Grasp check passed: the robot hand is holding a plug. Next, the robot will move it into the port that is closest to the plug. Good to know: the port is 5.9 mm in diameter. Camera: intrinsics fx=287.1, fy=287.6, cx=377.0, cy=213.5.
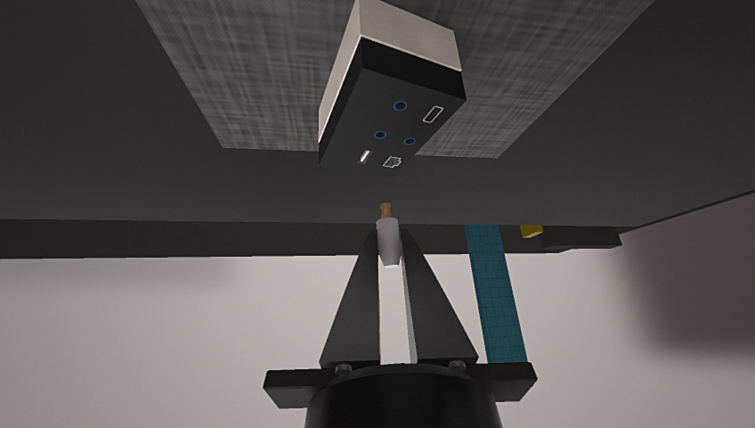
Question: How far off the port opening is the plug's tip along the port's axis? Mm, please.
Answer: 47.8 mm
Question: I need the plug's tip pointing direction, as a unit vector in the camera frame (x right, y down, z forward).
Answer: [-0.08, -0.93, 0.36]
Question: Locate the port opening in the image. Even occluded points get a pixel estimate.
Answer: x=380, y=134
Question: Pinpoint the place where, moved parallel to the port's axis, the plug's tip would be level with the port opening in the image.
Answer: x=380, y=133
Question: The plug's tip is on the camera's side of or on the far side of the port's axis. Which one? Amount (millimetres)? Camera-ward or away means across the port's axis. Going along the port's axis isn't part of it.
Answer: Camera's side, 1.2 mm
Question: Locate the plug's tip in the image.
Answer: x=385, y=203
